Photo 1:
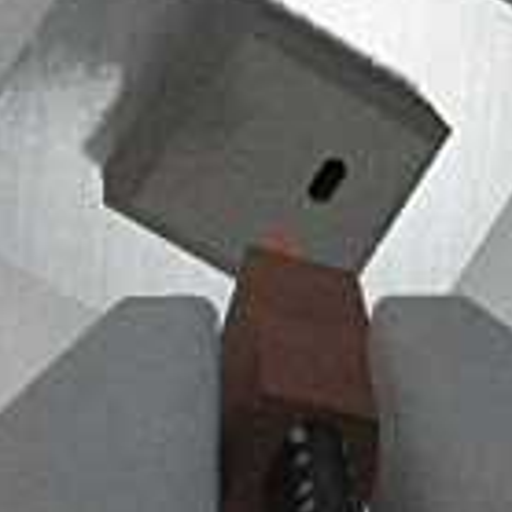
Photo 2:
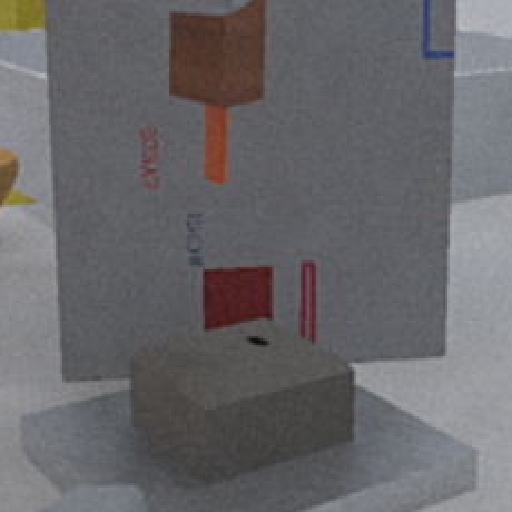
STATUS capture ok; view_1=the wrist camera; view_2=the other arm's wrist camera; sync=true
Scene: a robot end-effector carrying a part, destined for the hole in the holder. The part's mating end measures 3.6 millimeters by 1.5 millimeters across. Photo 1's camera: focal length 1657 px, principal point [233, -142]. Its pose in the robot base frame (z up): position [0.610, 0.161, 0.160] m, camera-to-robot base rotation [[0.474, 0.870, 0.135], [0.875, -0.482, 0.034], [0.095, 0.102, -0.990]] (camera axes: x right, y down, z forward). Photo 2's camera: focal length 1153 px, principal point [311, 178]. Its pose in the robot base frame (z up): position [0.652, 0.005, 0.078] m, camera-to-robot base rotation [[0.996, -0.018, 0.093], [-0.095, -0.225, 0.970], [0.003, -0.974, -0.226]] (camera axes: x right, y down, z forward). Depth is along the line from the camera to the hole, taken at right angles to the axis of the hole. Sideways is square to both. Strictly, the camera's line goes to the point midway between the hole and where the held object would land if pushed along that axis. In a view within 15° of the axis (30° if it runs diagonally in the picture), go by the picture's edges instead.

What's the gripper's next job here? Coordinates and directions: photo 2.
Tilt the part's rear end 5.2° further from the camera, pivoting on its tip. Roll it 16.0° clockwise, as seen from its rear end. Shift the part 5.6 mm to the right and 5.9 mm further from the camera. Then push it straight in.
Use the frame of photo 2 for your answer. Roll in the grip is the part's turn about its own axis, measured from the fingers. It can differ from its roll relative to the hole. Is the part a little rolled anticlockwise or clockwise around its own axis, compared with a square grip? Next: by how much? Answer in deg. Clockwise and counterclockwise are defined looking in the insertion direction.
16.9° clockwise
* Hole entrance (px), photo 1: [327, 180]
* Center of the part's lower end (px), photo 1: [273, 253]
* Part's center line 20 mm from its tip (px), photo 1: [290, 385]
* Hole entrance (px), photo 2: [257, 341]
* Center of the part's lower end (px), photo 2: [215, 180]
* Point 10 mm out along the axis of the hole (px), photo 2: [257, 274]
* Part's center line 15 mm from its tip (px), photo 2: [217, 69]
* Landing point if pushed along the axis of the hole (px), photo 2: [217, 357]
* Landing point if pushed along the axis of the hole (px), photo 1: [239, 157]
